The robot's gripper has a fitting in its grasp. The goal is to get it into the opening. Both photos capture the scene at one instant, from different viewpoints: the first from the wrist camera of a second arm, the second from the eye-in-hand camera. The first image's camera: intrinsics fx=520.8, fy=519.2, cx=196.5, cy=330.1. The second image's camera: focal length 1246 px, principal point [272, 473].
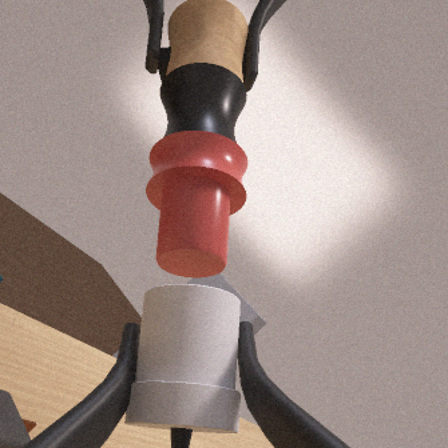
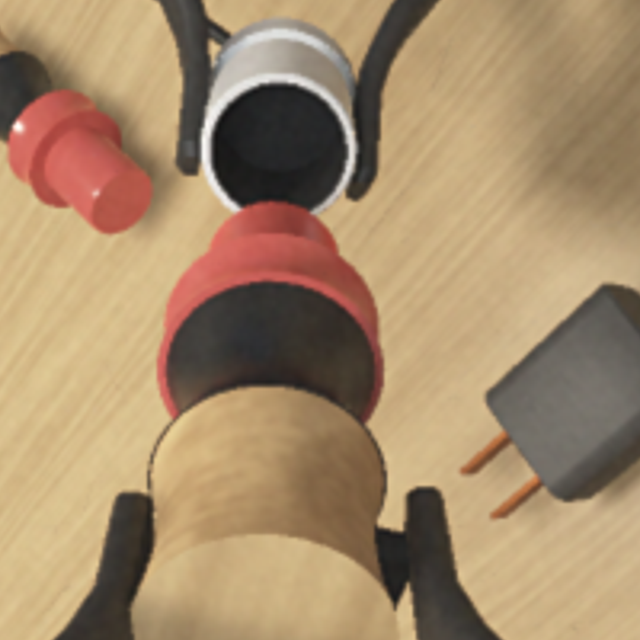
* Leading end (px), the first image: [191, 264]
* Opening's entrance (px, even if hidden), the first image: [192, 298]
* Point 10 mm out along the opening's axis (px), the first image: [195, 263]
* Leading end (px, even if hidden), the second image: [273, 262]
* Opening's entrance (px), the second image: [278, 152]
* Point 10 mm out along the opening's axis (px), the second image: [277, 171]
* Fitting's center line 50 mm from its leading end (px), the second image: [268, 435]
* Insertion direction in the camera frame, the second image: [0.02, -0.53, 0.85]
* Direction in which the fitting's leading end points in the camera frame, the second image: [0.01, -0.58, 0.81]
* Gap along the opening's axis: 14.7 mm
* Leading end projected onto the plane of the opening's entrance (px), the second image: [275, 229]
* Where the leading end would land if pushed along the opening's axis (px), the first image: [187, 311]
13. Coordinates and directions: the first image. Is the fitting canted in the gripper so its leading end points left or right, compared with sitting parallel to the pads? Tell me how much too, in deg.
0°
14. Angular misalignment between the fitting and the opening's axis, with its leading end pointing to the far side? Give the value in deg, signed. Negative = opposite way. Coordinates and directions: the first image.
-4
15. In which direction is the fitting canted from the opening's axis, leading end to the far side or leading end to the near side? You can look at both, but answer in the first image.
Near side
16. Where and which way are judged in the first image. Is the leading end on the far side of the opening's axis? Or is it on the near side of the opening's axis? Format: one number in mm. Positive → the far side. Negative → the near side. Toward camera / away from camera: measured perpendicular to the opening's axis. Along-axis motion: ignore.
13.2
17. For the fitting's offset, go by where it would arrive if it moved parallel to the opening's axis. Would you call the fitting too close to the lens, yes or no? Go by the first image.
No
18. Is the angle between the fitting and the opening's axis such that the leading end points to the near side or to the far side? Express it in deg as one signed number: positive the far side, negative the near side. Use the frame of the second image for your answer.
-4
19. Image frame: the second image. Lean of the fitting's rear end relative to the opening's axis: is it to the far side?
Yes
